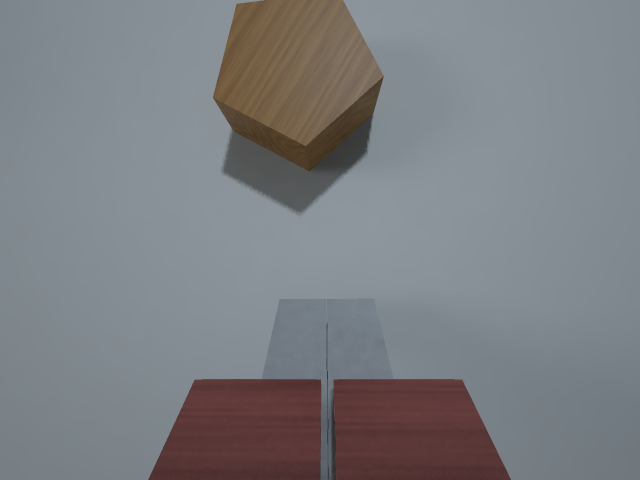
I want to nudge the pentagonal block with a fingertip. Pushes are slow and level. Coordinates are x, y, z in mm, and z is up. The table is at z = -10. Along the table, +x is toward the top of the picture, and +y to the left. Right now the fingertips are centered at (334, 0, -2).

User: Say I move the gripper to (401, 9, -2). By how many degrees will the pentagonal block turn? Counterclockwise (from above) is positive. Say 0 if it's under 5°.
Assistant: 0

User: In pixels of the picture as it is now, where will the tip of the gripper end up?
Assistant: (295, 93)

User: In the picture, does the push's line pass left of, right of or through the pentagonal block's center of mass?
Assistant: Through it

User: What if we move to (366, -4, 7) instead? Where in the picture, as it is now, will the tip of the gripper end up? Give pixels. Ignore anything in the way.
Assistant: (342, 195)

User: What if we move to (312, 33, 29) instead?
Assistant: (139, 453)
